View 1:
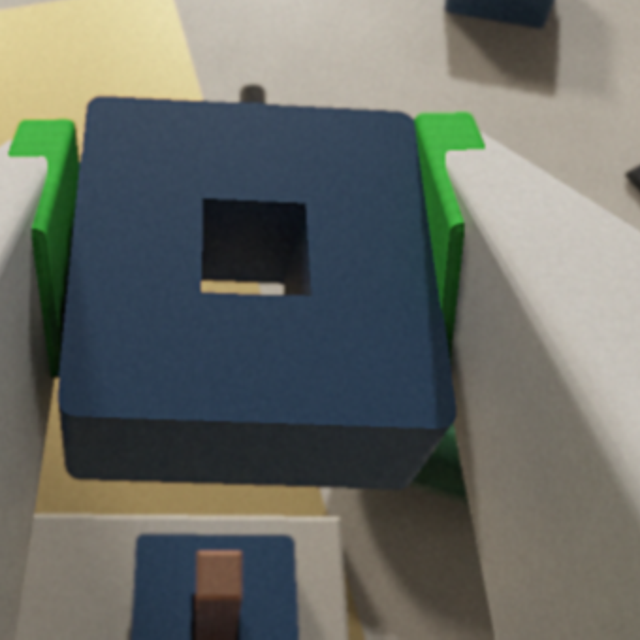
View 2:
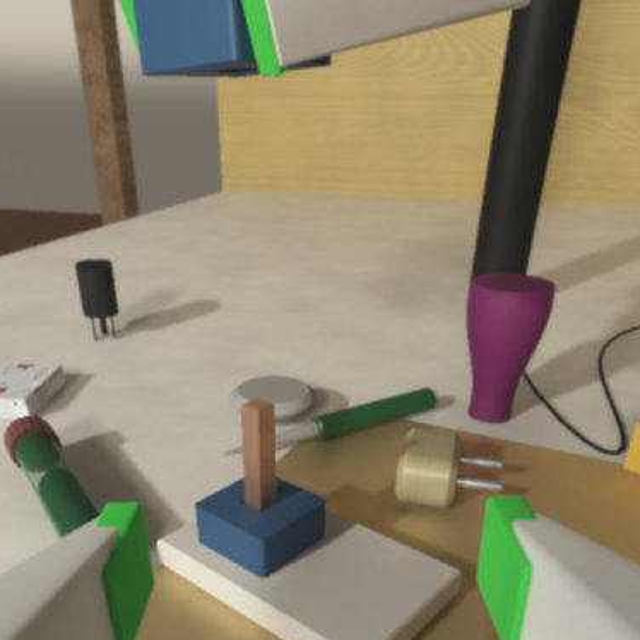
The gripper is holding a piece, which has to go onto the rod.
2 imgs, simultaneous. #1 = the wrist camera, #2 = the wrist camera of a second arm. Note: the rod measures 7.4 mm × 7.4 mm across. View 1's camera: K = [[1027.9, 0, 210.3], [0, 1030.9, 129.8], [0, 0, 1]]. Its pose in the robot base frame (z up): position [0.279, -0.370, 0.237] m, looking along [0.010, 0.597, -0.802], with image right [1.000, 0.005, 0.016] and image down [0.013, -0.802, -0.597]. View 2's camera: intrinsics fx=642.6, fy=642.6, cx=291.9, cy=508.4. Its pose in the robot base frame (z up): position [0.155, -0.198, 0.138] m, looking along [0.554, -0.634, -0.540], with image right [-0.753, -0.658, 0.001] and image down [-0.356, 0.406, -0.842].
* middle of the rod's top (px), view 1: (219, 574)
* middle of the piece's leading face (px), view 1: (238, 324)
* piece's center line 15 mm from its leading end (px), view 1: (254, 248)
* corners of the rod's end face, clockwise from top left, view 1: (200, 553), (238, 554), (238, 594), (199, 594)
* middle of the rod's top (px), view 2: (257, 403)
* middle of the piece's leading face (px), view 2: (237, 70)
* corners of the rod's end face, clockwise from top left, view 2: (243, 404), (257, 398), (272, 403), (258, 409)
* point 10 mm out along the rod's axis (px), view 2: (256, 372)
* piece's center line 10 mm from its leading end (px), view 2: (233, 16)
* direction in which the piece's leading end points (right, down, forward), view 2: [0.05, 0.86, 0.51]
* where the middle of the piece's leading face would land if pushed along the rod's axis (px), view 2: (250, 407)
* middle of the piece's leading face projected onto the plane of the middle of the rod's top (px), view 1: (219, 552)
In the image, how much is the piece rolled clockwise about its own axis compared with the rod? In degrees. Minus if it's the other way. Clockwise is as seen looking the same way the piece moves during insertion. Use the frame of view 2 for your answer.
0.0
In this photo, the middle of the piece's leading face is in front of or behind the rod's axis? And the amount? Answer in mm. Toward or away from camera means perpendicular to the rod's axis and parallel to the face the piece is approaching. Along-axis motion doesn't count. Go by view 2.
in front, 2.4 mm
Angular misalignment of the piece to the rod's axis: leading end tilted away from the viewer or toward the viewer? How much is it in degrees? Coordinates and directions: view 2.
toward, 2.3°
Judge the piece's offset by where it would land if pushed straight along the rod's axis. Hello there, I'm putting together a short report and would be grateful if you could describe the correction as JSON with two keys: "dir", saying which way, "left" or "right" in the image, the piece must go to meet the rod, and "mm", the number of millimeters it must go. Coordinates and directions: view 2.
{"dir": "right", "mm": 2.4}
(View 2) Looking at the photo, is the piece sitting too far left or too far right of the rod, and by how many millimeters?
Too far left, 2.4 mm
